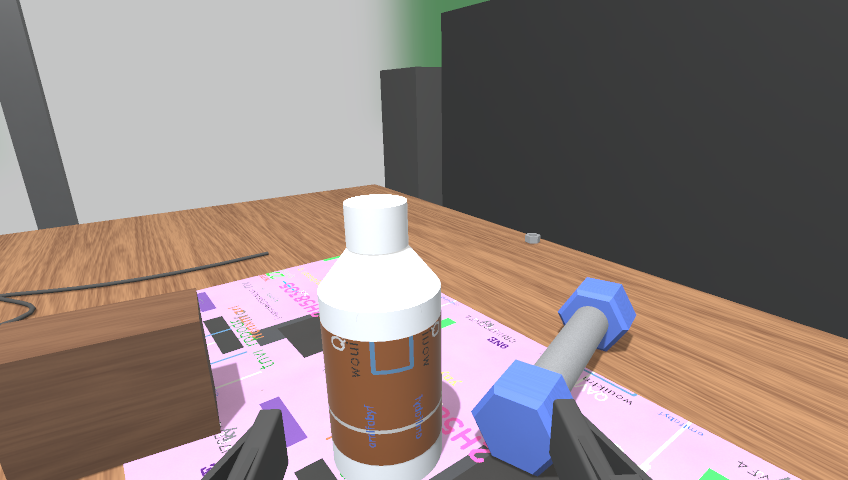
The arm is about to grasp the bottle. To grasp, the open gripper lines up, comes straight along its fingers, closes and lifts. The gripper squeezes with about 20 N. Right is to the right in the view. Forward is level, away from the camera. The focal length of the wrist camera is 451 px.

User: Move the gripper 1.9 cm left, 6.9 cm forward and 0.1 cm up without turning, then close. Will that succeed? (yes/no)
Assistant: no
